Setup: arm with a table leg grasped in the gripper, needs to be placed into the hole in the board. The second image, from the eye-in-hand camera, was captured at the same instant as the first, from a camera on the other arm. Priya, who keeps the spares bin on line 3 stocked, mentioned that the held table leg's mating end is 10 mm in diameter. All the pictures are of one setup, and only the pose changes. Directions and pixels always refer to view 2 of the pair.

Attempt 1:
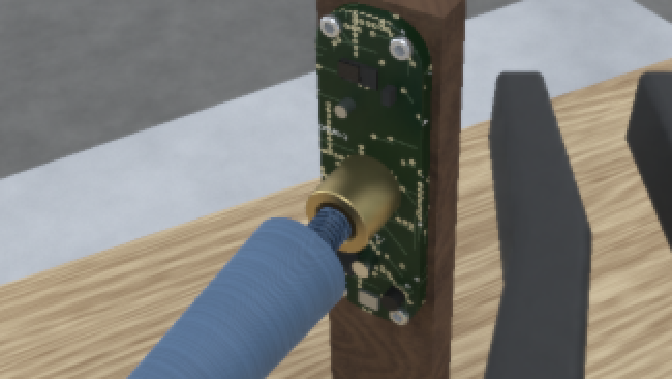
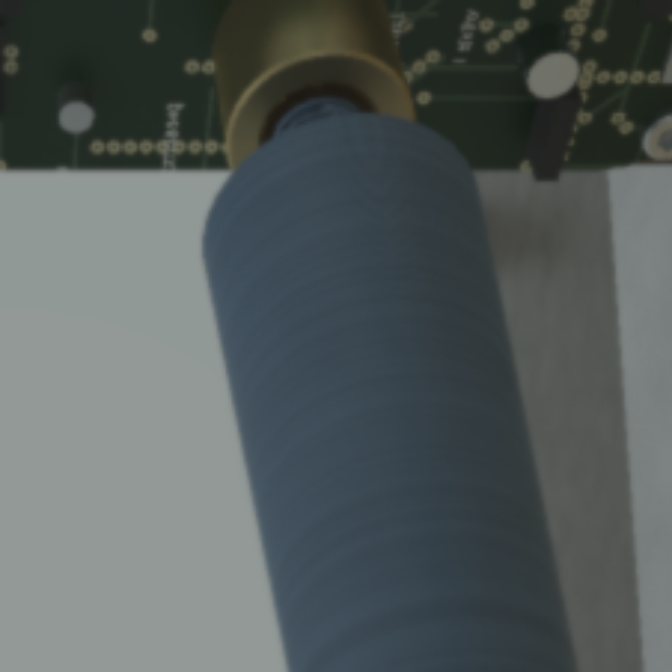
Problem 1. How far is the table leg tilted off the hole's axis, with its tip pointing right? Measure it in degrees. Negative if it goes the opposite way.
0

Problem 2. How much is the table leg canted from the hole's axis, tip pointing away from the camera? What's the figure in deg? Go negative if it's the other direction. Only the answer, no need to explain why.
0

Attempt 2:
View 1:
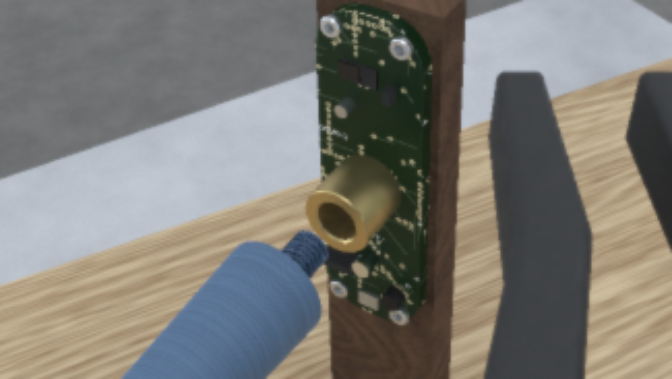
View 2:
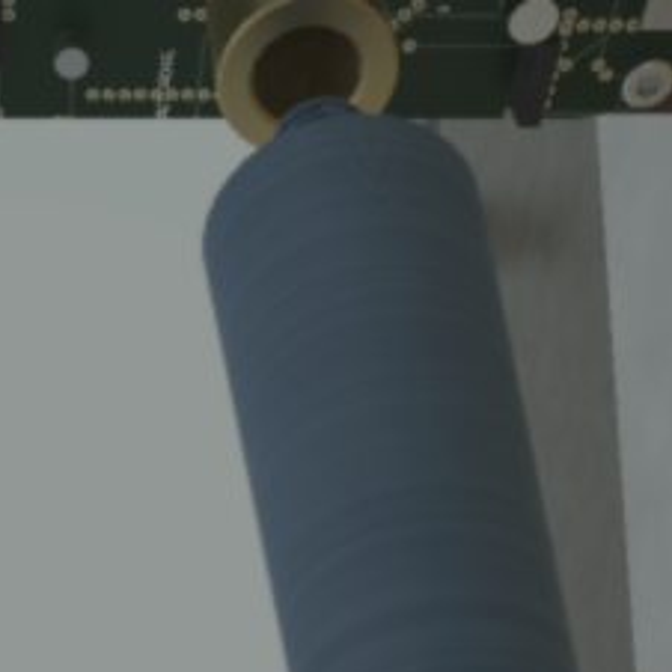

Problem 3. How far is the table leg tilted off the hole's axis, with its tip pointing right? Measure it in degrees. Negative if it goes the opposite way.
0

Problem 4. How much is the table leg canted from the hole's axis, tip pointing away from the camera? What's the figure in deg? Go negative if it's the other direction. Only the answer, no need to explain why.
0
